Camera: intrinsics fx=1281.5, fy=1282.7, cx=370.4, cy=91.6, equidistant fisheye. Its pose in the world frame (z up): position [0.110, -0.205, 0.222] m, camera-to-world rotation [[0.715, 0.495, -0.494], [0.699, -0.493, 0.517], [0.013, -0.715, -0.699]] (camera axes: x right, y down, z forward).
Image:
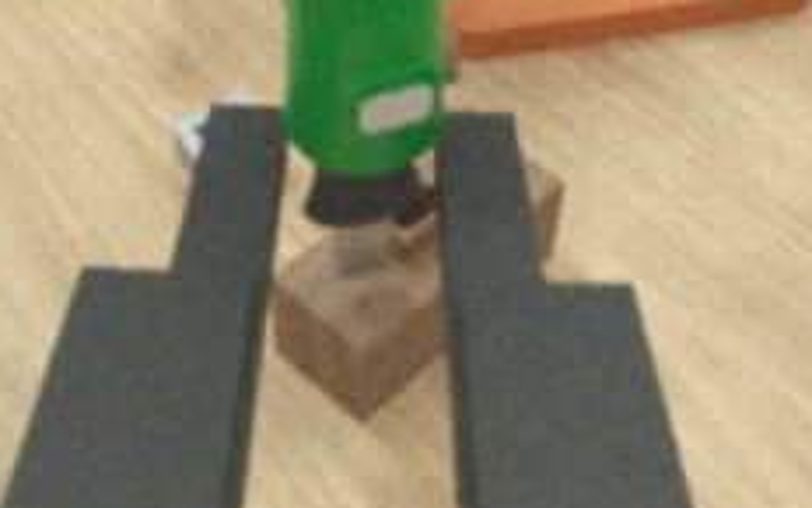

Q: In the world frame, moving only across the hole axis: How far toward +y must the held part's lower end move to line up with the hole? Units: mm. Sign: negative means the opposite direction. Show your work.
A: Move to the right ≈ 9.5 mm, along [0.74, 0.67, 0.00]
Move further from the camera ≈ 14.7 mm, along [-0.67, 0.74, 0.00]
y: 9.5 × 0.67 + 14.7 × 0.74 = 17.2 mm
Answer: 17.2

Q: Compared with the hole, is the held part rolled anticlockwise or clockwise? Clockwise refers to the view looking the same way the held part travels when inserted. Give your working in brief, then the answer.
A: Across its tip, its midline runs from x=335, y=271 to x=389, y=255
Matched to the hole, that would run from x=342, y=280 to x=382, y=247
So it's rolled about 25° clockwise
Answer: Clockwise

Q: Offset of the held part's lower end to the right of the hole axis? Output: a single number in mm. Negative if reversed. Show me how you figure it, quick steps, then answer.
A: Tip at x=362, y=263, hole at x=415, y=206
Gap along the axis ≈ 0.2 mm
Pushed straight in, it lands at x=362, y=264
Its miss has a component of 50.1 px to the left
Scale that way ≈ 5.26 px/mm
Offset = 50.1 / 5.26 = 9.5 mm
Answer: -9.5

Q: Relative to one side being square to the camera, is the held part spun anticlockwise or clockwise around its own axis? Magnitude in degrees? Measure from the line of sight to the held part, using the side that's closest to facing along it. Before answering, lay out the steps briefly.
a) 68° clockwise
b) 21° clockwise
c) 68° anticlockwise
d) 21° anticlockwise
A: Across its tip, its midline runs from x=335, y=271 to x=389, y=255
Square to the camera, that would run from x=334, y=263 to x=391, y=263
So it's rolled about 21° anticlockwise
Answer: d

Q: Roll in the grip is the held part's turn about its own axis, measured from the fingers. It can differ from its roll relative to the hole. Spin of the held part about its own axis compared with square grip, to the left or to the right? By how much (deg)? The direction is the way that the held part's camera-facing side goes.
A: Right, 22°

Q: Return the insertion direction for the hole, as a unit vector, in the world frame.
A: [0.00, 0.00, -1.00]

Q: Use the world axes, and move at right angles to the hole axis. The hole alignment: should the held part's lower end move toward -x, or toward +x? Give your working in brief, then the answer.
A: Move to the right ≈ 9.5 mm, along [0.74, 0.67, 0.00]
Move further from the camera ≈ 14.7 mm, along [-0.67, 0.74, 0.00]
x: 9.5 × 0.74 + 14.7 × -0.67 = -2.8 mm
Answer: -x

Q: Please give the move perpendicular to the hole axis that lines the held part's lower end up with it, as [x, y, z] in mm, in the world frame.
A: [-2.8, 17.3, 0.0]

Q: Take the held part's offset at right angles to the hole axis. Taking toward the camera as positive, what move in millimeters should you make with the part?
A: -14.7 mm

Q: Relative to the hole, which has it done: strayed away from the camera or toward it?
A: toward

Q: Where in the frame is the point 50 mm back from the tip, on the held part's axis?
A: x=364, y=73

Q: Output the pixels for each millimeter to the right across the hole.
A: 5.2

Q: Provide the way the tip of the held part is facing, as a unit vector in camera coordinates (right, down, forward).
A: [-0.01, 0.70, 0.72]

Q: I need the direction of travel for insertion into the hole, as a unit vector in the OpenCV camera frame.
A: [-0.01, 0.71, 0.70]

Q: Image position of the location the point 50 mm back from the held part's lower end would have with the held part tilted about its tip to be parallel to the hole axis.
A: x=365, y=67

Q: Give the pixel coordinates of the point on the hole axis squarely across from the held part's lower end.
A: x=415, y=205
